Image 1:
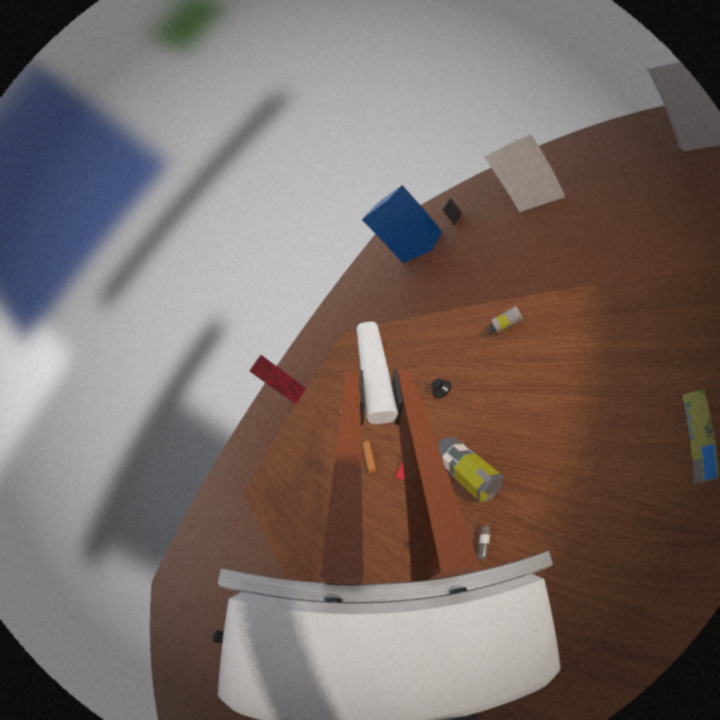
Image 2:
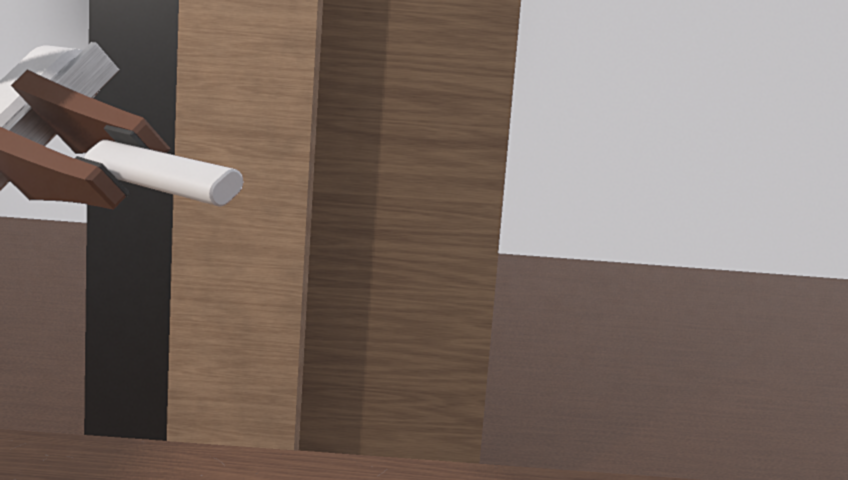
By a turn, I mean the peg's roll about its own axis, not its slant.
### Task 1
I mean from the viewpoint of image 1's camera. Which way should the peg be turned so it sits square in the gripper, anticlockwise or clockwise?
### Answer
Clockwise
